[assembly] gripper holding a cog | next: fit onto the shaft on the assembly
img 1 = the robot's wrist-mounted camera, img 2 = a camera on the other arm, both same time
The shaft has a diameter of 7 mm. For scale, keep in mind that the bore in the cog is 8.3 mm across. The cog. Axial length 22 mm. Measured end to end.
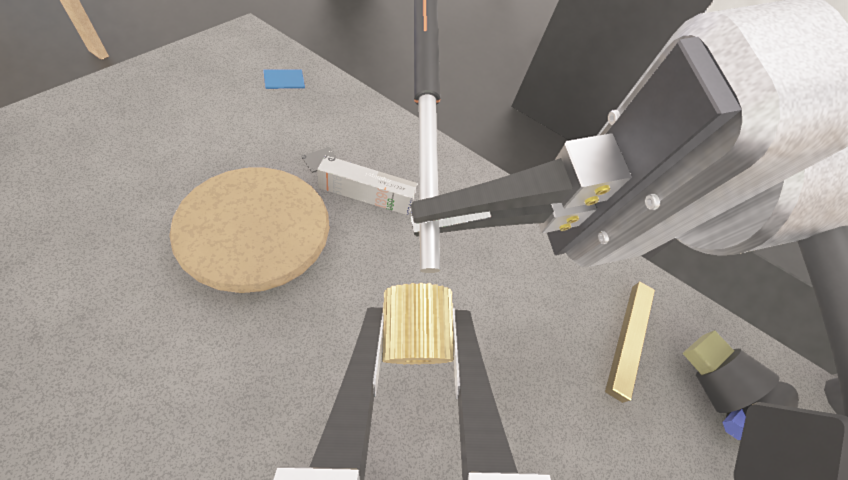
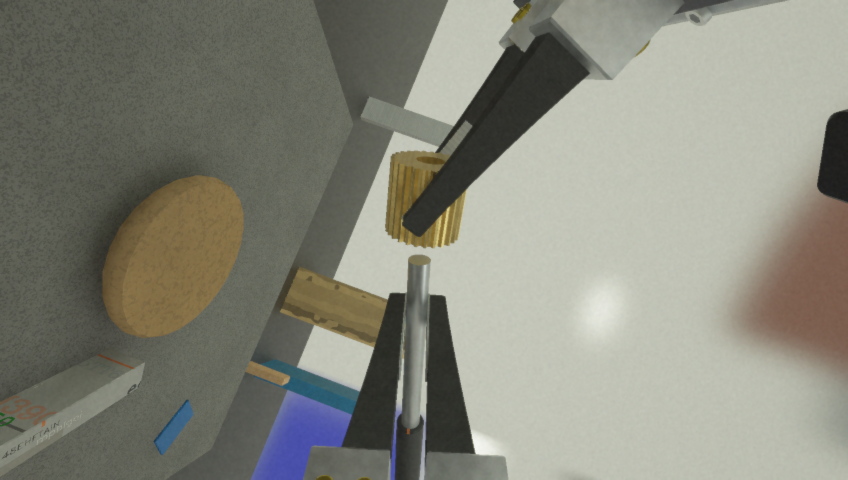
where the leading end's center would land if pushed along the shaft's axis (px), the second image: (420, 253)
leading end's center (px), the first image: (417, 292)
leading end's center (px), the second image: (422, 231)
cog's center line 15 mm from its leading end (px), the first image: (418, 338)
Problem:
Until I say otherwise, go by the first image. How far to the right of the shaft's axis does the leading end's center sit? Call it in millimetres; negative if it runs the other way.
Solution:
-4.2
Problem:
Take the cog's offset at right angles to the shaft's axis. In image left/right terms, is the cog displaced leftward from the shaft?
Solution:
Yes
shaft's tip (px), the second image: (419, 259)
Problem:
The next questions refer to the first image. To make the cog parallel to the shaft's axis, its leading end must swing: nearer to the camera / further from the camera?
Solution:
nearer
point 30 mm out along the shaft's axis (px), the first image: (431, 362)
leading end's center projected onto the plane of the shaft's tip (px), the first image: (417, 270)
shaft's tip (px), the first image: (430, 270)
